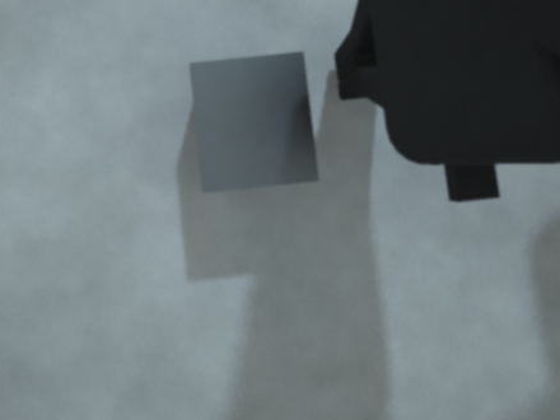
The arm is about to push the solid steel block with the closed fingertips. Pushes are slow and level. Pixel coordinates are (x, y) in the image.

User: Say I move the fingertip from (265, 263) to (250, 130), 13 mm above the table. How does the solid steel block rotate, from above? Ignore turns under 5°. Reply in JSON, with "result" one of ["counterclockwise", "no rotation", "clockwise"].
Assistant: {"result": "no rotation"}
